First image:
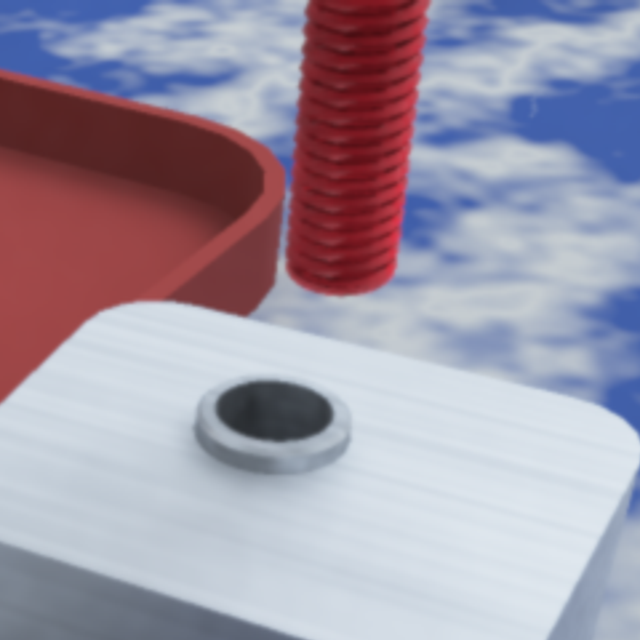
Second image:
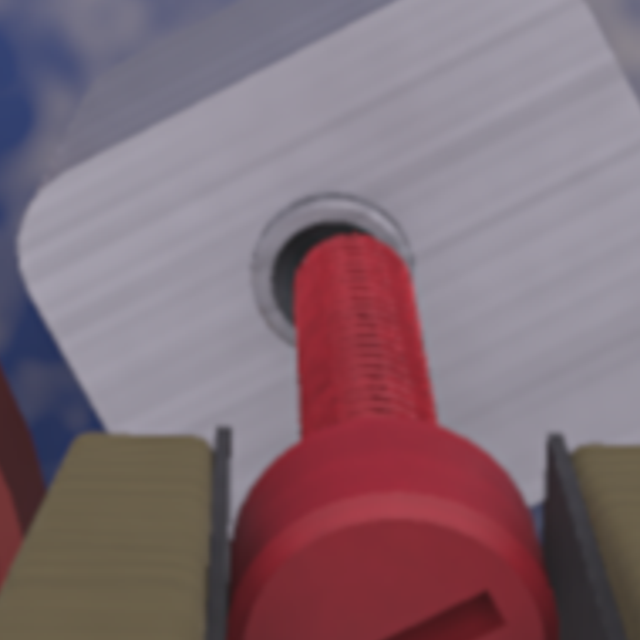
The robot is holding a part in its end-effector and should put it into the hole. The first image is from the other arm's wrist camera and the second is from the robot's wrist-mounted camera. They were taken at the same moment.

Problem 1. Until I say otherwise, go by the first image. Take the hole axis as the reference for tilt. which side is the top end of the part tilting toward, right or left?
left
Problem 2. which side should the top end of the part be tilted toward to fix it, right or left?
right
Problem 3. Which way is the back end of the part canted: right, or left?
It's canted left.
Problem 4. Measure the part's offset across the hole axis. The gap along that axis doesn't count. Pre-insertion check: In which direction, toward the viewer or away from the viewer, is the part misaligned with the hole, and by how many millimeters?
Away from the viewer, 1.5 mm
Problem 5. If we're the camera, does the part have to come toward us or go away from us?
toward us
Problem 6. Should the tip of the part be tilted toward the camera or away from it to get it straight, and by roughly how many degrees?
Toward the camera, 4°
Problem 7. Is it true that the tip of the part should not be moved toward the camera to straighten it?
No
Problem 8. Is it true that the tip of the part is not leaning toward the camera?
Yes
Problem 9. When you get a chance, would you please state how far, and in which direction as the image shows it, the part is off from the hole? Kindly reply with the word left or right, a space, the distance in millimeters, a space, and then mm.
right 3.4 mm
